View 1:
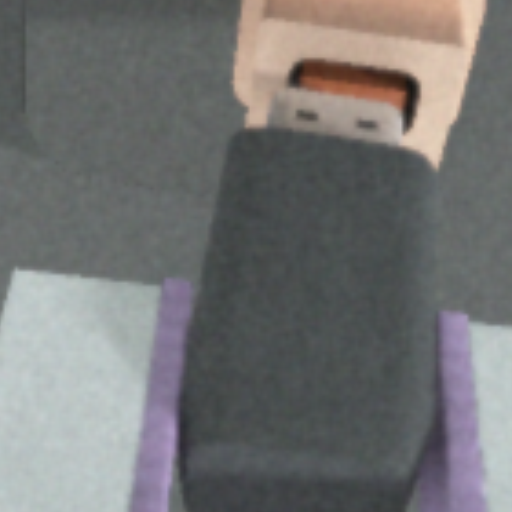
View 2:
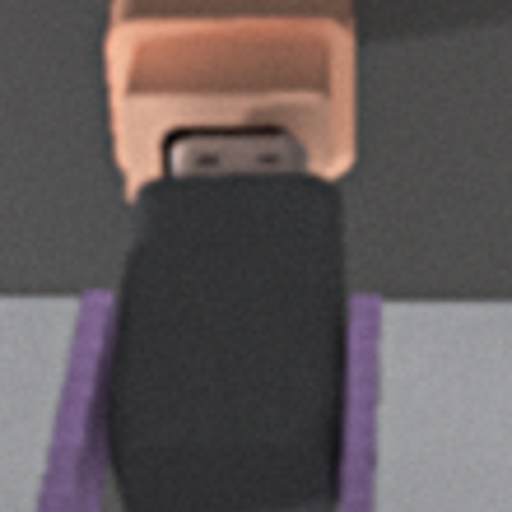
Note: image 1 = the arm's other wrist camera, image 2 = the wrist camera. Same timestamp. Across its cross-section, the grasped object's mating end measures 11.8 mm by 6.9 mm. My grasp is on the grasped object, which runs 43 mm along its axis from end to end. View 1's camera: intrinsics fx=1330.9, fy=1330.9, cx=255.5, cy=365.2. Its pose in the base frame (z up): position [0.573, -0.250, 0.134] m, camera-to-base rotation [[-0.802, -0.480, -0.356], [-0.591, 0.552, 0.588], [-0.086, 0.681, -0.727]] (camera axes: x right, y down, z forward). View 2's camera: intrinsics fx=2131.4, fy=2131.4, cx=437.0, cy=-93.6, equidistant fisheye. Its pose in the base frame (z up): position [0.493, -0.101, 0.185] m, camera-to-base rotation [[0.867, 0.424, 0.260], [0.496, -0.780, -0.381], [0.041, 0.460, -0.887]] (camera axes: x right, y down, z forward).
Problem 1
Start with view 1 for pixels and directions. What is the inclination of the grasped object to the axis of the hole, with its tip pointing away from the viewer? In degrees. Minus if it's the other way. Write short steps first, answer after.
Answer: Tip at [333, 126]
30 mm back along its center line: [308, 364]
If it were straight, that would be at [315, 355]
The difference has a component of 9.6 px away from the viewer
At about 10.1 px/mm, that's 9.6 / 10.1 = 1.0 mm
Its back end leans asin(1.0 / 30) = 2° that way, so its tip points toward the viewer
Answer: -2
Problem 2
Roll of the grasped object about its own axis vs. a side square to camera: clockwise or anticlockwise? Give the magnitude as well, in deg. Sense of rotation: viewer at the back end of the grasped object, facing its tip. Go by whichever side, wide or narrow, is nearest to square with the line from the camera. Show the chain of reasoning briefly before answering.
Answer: Across its tip, its midline runs from [267, 116] to [398, 136]
Square to the camera, that would run from [267, 120] to [399, 132]
So it's rolled about 4° clockwise
Answer: clockwise, 4°
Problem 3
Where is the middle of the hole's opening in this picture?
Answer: [351, 98]
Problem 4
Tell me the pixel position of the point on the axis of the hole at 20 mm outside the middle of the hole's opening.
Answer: [343, 234]
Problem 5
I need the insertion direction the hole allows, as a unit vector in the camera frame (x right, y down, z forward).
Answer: [0.09, -0.68, 0.73]
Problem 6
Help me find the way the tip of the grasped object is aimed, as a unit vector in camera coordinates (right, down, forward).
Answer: [0.10, -0.70, 0.70]
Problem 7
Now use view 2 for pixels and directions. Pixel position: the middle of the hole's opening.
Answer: [228, 158]
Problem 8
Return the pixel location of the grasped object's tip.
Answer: [241, 169]
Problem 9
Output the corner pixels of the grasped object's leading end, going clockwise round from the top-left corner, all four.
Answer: [171, 136], [308, 133], [310, 200], [176, 203]
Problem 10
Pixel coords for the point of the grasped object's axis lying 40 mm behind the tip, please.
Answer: [228, 470]
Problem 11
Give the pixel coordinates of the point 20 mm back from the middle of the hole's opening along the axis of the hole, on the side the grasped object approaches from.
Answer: [217, 298]
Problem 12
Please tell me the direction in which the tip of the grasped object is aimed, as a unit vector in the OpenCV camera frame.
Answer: [-0.05, -0.43, 0.90]
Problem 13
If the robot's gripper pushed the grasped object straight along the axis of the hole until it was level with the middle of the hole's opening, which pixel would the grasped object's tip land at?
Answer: [242, 148]
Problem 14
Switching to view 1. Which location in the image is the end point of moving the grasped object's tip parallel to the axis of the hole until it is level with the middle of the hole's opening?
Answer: [334, 106]
